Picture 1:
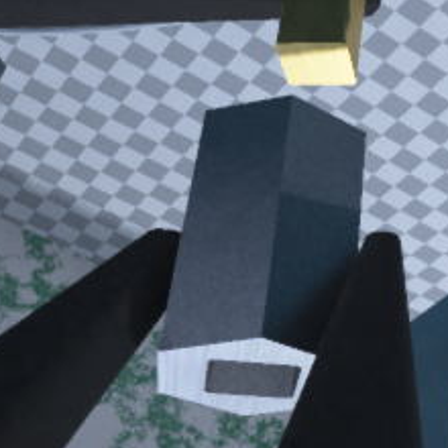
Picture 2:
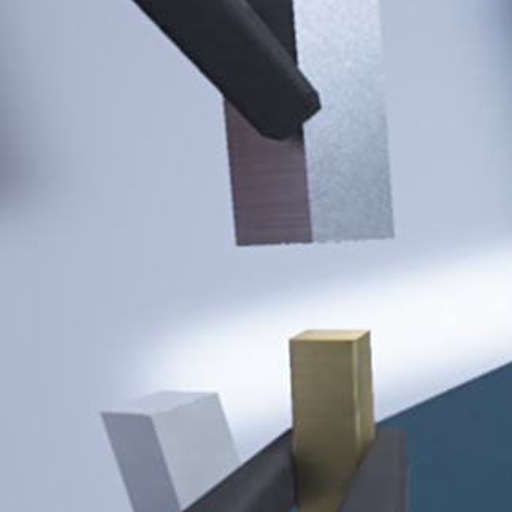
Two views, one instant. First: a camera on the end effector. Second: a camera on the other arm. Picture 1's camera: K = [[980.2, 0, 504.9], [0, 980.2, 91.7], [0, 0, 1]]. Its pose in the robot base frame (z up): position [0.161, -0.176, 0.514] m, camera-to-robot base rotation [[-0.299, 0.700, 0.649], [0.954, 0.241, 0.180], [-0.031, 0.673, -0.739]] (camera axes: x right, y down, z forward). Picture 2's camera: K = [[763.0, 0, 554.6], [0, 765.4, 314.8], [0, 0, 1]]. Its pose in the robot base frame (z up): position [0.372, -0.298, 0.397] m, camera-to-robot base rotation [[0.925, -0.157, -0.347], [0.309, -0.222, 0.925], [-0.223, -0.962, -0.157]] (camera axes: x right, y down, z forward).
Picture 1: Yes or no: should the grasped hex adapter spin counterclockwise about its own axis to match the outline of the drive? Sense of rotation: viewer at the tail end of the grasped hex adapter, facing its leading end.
yes

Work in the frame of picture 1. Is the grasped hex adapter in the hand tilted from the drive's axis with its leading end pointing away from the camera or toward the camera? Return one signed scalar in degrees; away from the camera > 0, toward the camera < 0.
3

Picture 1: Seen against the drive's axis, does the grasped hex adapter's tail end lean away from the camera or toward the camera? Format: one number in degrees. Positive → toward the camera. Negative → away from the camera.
3
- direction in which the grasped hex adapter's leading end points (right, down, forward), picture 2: [0.05, 0.99, 0.10]
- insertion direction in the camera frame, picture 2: [0.00, 0.99, 0.14]
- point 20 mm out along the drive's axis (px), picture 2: x=326, y=226

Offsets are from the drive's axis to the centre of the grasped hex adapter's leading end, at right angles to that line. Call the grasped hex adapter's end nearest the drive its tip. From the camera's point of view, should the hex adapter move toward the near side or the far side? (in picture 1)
Toward the near side.

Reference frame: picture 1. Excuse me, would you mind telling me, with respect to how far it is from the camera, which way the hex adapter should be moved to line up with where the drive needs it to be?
Nearer the camera
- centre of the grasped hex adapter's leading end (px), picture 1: x=282, y=145
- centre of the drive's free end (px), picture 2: x=331, y=333
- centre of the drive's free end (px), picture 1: x=316, y=64
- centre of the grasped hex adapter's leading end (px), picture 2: x=320, y=242
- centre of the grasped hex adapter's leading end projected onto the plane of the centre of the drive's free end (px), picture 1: x=295, y=64
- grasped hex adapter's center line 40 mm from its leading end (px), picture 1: x=253, y=370
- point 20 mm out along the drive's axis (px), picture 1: x=302, y=159
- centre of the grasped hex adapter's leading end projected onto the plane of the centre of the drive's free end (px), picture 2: x=324, y=336

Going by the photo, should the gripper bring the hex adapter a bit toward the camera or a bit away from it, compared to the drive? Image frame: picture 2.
A bit away from the camera, 3.6 mm.

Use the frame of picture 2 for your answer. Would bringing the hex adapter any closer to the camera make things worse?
Yes

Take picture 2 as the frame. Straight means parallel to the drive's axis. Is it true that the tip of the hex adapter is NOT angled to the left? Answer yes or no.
yes

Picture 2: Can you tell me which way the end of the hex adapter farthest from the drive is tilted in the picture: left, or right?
Left

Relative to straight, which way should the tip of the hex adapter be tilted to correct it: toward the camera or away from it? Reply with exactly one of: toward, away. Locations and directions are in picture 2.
away

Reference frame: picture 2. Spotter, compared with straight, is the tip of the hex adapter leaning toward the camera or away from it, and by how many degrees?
Toward the camera, 3°
